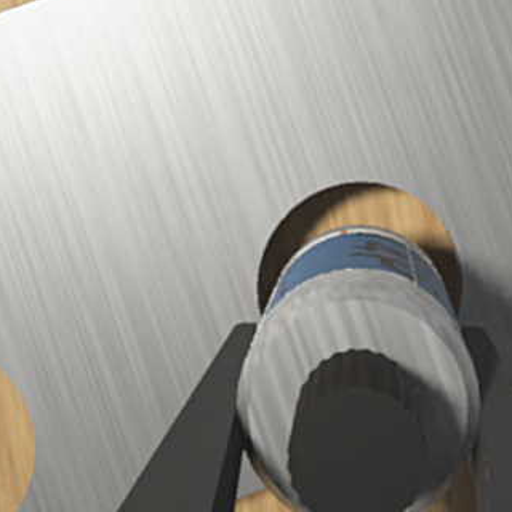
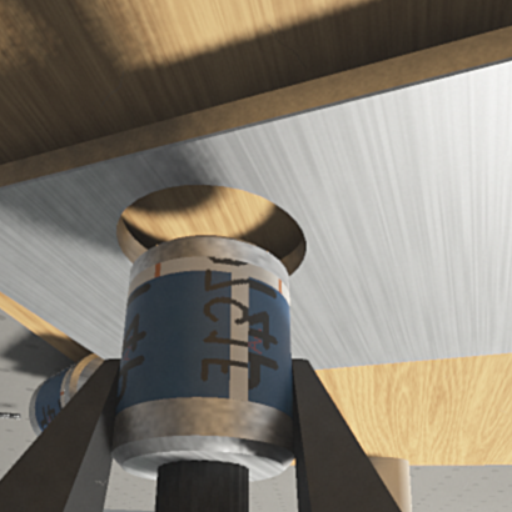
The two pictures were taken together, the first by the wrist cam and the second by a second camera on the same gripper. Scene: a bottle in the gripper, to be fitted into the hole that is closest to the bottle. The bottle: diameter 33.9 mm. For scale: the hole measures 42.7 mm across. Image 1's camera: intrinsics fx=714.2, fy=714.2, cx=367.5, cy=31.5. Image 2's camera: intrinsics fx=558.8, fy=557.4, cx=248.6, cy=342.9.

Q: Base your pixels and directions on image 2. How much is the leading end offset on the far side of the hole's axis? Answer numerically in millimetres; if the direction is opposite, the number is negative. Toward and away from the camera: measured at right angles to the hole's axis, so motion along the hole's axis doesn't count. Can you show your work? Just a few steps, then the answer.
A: Image 2: leading end at x=210, y=275, hole at x=212, y=247
Image 1: leading end at x=360, y=310, hole at x=360, y=285
Let g be the gap along the axis, d the offset away from image 2's camera, and s the offset to the right in image 2
s ≈ 0.2 mm
In image 2 it looks 5.9 mm out along the axis: 0.83 g + 0.55 d = 5.9
In image 1 it looks 4.4 mm out along the axis: 0.28 g - 0.92 d - 0.26 s = 4.4
Solving: g = 8.6 mm, d = -2.2 mm
Final answer: -2.2

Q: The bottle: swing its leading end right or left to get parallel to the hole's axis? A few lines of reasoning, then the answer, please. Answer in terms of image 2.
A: Leading end at x=210, y=275
30 mm back along its center line: x=205, y=407
If it were straight, that would be at x=198, y=407
The difference has a component of 7.6 px right
At about 5.16 px/mm, that's 7.6 / 5.16 = 1.5 mm
Its tail end leans asin(1.5 / 30) = 3° that way, so its leading end points left
Final answer: right
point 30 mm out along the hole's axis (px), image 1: x=368, y=339
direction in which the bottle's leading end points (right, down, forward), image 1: [0.00, 0.06, 1.00]
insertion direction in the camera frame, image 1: [-0.05, 0.06, 1.00]
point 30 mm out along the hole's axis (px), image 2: x=200, y=370
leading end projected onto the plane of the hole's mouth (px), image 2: x=213, y=242
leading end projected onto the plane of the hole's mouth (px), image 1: x=358, y=296

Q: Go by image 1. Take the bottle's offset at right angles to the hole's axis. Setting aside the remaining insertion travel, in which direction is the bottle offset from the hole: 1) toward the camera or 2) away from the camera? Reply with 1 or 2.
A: 2

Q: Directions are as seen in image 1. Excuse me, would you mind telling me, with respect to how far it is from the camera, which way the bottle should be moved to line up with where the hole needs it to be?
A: Nearer the camera
